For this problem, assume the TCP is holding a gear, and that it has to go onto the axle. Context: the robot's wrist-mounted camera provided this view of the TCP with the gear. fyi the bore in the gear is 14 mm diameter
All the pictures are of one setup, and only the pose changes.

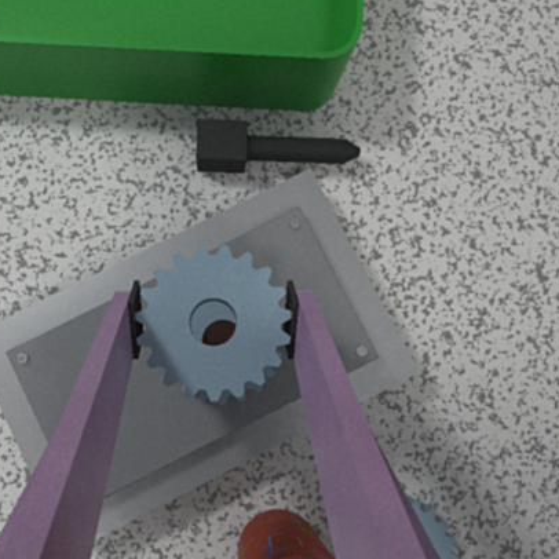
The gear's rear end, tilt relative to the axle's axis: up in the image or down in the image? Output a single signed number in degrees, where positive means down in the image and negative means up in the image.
0
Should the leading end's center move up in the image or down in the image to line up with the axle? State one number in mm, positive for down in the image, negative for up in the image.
5.0
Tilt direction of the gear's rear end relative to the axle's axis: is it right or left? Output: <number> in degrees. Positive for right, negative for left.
0
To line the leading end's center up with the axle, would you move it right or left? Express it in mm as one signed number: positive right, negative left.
3.0
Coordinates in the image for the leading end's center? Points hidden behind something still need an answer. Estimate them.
(213, 323)
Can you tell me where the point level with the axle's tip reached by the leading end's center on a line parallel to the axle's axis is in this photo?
(213, 324)

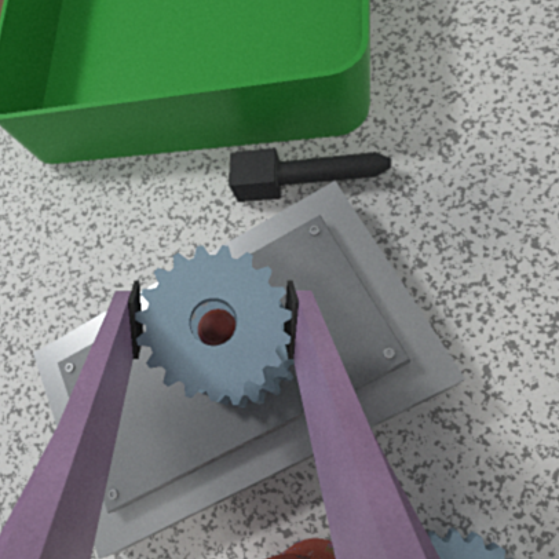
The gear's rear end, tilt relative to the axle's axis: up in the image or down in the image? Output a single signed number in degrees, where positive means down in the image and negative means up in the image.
11
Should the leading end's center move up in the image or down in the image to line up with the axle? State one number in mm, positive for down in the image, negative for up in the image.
-1.0
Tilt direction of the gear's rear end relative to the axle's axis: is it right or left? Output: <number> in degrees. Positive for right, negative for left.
17
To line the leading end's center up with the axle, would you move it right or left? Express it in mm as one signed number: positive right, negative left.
-1.9
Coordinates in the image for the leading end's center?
(213, 323)
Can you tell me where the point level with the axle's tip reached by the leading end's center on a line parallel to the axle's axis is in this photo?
(220, 329)

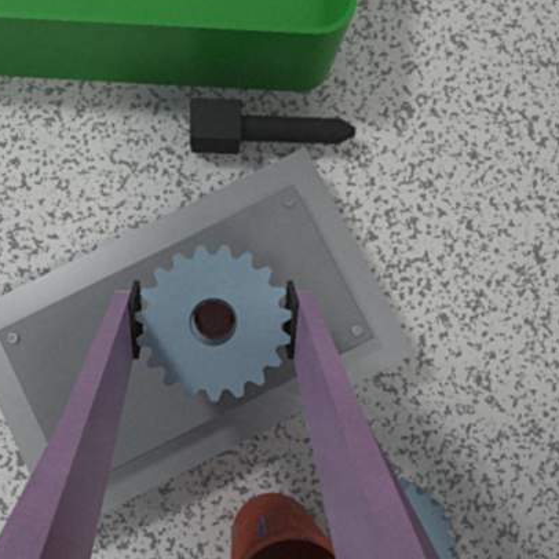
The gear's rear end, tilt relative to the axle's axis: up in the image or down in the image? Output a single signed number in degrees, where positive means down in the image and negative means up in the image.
0
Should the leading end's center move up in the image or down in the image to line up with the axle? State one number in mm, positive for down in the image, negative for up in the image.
-2.9
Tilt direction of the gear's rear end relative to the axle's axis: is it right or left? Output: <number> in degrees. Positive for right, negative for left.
0
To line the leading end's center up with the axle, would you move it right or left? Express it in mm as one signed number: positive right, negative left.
0.3
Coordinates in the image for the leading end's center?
(213, 323)
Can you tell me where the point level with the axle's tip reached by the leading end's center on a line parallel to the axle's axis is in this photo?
(213, 323)

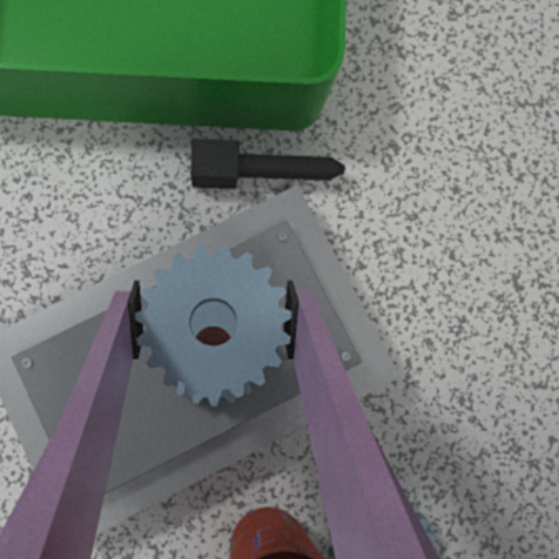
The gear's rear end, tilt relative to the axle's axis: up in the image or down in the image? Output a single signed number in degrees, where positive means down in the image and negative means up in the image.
1
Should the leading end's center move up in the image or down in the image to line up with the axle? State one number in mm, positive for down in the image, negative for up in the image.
6.1
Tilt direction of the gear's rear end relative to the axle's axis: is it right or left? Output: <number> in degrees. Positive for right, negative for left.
0
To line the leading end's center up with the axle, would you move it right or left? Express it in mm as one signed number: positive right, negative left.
-0.1
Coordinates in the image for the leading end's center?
(213, 323)
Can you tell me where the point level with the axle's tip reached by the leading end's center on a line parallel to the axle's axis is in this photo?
(213, 327)
